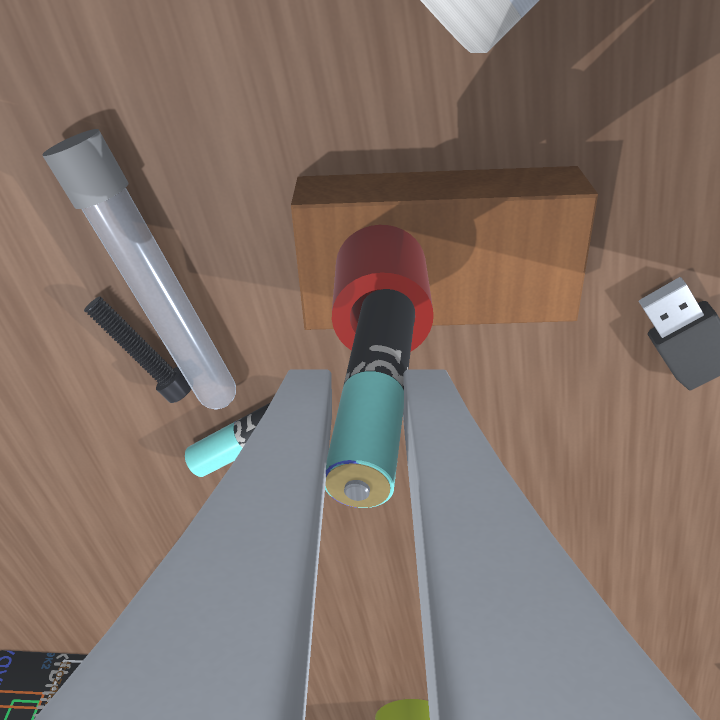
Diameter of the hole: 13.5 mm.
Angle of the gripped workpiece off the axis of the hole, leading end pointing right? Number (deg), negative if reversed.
7

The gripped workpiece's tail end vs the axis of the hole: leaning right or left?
Left

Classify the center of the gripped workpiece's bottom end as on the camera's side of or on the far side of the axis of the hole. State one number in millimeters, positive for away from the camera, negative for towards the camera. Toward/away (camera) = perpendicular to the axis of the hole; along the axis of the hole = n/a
-5.2

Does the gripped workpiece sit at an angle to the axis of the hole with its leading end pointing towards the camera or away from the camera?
Towards

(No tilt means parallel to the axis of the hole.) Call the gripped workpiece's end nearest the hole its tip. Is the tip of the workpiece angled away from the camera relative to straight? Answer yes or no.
no
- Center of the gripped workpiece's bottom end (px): (388, 310)
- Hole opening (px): (382, 317)
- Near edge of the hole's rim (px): (381, 289)
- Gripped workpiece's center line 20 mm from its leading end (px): (376, 378)
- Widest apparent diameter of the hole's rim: 65 px
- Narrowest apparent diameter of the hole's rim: 55 px
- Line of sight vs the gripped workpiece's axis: 36°
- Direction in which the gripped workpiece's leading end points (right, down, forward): [0.12, -0.63, 0.76]
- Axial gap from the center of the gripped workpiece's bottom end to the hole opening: 5.8 mm
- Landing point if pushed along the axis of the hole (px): (387, 295)
